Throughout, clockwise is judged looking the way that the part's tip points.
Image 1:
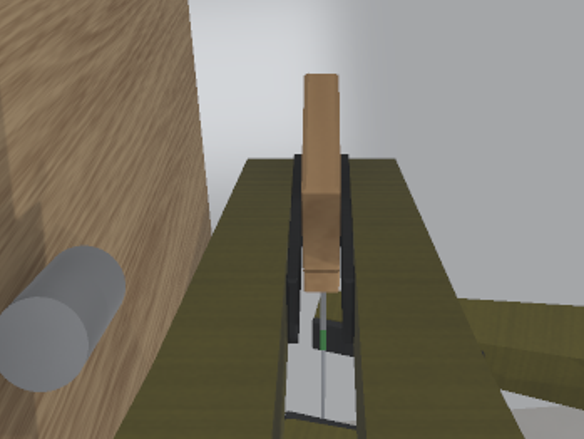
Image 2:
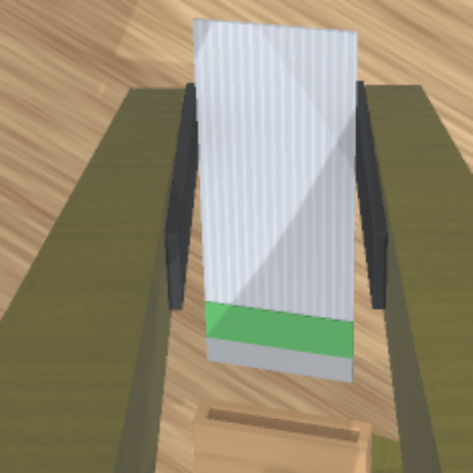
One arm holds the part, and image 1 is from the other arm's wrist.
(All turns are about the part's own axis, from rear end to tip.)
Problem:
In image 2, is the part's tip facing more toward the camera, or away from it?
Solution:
Away
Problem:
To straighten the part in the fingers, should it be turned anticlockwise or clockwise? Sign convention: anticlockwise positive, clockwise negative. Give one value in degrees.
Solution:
+13
